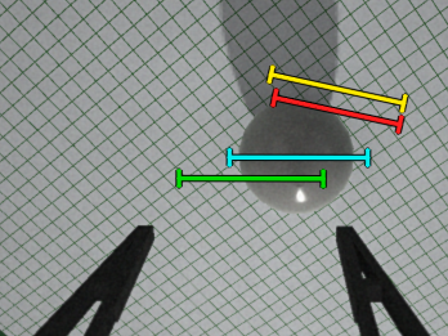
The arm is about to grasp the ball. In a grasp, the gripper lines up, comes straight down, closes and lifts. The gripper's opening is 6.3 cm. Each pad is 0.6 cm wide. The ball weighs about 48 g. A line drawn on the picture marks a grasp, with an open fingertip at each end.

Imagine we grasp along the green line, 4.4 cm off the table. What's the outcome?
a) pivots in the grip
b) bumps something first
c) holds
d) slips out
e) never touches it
b
